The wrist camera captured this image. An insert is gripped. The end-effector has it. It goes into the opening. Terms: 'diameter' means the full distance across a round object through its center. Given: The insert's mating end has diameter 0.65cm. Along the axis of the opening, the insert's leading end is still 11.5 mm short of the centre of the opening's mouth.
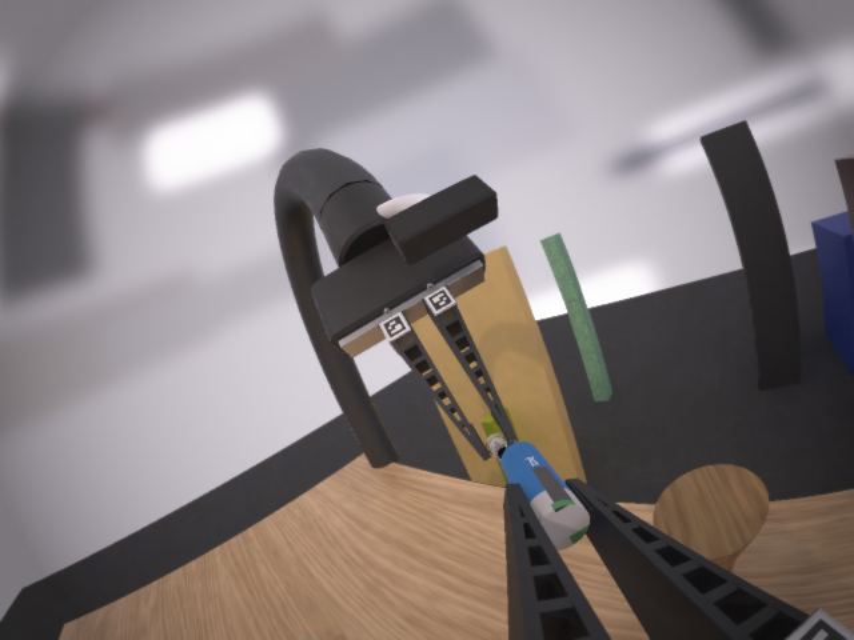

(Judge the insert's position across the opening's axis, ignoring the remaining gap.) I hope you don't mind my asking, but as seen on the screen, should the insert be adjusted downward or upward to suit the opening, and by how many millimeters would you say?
Downward, 6 mm
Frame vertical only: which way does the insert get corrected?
Toward the bottom
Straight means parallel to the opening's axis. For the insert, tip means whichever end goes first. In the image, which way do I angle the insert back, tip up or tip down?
Tip down
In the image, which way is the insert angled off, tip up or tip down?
Tip up
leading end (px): (511, 445)
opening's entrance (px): (504, 453)
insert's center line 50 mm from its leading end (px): (541, 494)
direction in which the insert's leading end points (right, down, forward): [0.02, 0.00, 1.00]
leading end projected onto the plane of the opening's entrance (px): (507, 441)
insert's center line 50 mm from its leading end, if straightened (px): (540, 473)
